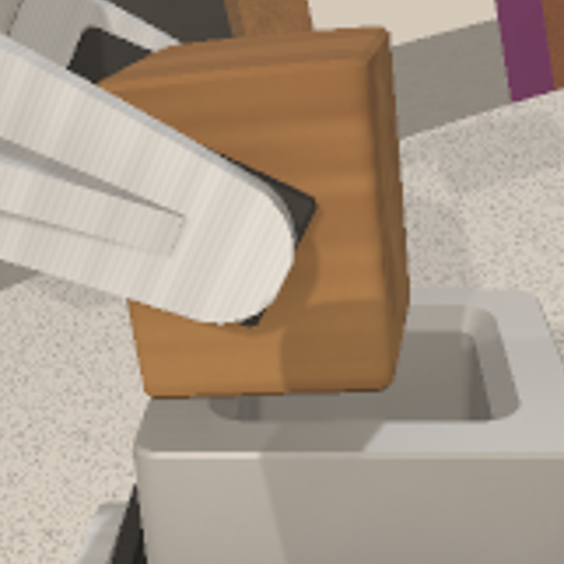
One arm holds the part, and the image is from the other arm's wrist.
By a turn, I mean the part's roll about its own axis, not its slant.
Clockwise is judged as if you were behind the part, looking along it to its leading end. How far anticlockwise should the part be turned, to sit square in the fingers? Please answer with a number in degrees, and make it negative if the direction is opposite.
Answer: +7
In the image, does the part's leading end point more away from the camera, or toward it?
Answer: Away
